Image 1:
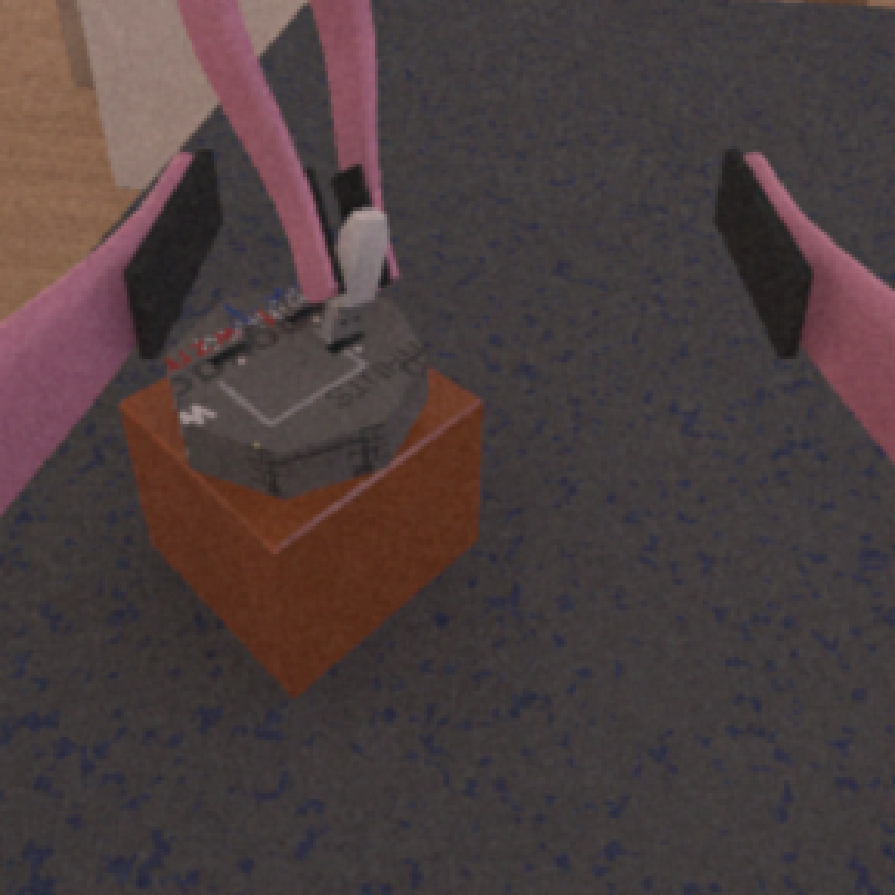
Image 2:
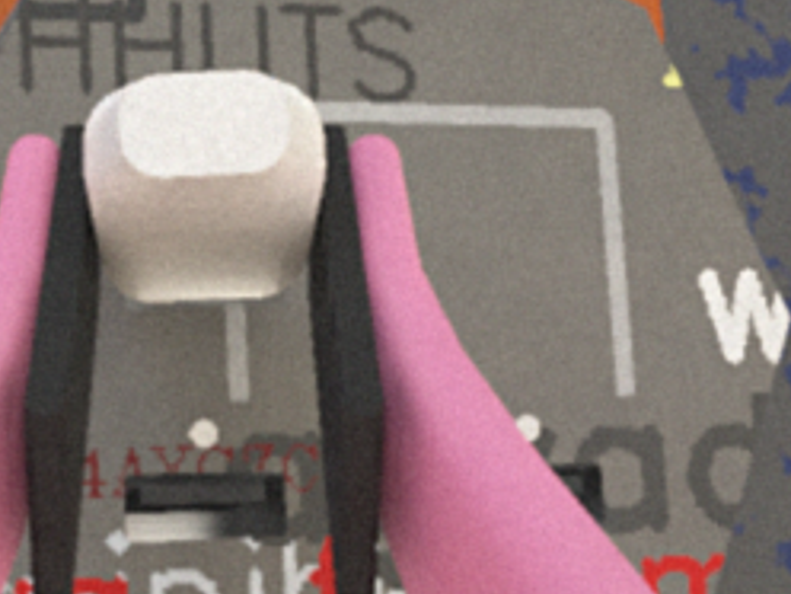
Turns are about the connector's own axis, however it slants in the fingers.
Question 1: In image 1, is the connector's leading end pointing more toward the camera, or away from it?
away
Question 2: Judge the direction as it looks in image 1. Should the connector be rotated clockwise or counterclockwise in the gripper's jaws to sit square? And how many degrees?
clockwise, 3°
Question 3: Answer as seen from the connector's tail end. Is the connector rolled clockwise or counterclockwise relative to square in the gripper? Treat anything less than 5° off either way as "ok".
ok
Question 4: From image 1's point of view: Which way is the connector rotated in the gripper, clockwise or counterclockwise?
counterclockwise
